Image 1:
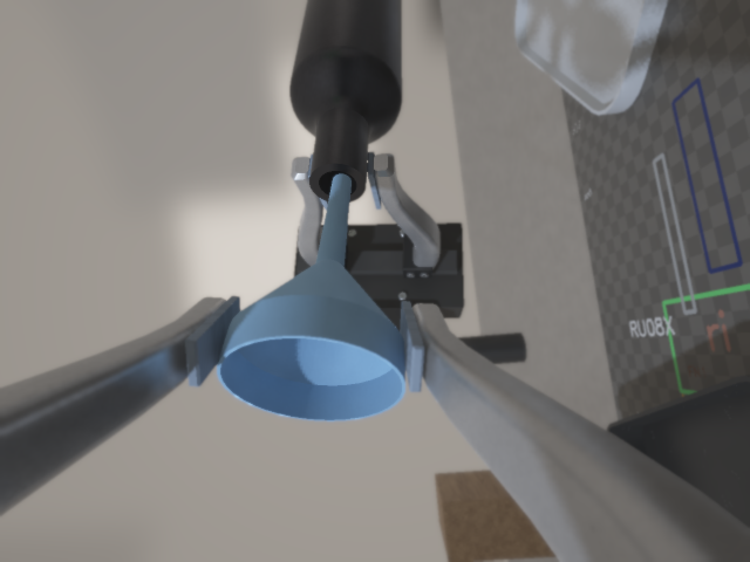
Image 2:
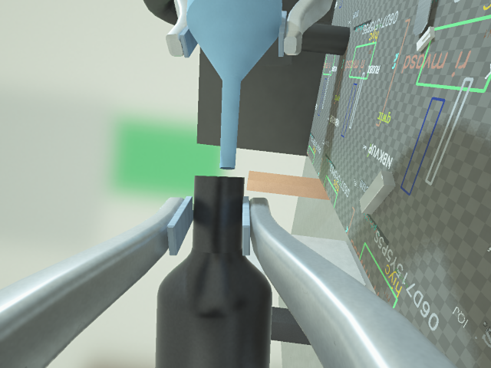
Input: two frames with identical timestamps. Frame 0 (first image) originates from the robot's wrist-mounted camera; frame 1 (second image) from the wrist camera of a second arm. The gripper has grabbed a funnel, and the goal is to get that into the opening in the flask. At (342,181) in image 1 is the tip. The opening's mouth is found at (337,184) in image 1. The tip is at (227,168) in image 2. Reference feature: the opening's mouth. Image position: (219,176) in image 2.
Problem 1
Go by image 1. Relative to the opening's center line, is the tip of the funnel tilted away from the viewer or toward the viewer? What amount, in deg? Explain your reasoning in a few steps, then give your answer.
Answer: If it were straight, the funnel would be seen about 47° from end-on
It's seen about 38° from end-on
Its back end leans 47 - 38 = 9° toward the viewer, so its tip points away from the viewer
=> Away, 9°

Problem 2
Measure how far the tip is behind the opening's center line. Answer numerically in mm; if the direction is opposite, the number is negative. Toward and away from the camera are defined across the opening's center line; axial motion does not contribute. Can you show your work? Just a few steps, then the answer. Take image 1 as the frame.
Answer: Image 1: tip at (342,181), opening at (337,184)
Image 2: tip at (227,168), opening at (219,176)
Let g be the gap along the axis, d the offset away from image 1's camera, and s the offset to the right in image 1
s ≈ 1.4 mm
In image 1 it looks -1.2 mm out along the axis: 0.73 g + 0.68 d = -1.2
In image 2 it looks 3.5 mm out along the axis: 1.0 g - 0.01 d = 3.5
Solving: g = 3.4 mm, d = -5.5 mm
=> -5.5

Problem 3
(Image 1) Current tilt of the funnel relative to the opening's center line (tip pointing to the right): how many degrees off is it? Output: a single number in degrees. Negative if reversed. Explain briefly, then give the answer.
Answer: Tip at (342,181)
50 mm back along its center line: (325,296)
If it were straight, that would be at (330,311)
The difference has a component of 6.2 px to the left
At about 3.62 px/mm, that's 6.2 / 3.62 = 1.7 mm
Its back end leans asin(1.7 / 50) = 2° that way, so its tip points to the right
=> 2
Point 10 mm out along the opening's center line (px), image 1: (335,206)
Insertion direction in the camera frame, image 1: [0.03, -0.86, 0.51]
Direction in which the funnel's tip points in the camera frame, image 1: [0.04, -0.77, 0.63]
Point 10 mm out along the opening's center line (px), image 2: (220,152)
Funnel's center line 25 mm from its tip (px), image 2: (230,112)
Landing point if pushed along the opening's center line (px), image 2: (227,176)
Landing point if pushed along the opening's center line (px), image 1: (342,174)

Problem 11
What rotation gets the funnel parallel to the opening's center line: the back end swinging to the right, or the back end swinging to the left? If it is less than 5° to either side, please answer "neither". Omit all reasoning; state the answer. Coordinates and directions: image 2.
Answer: neither
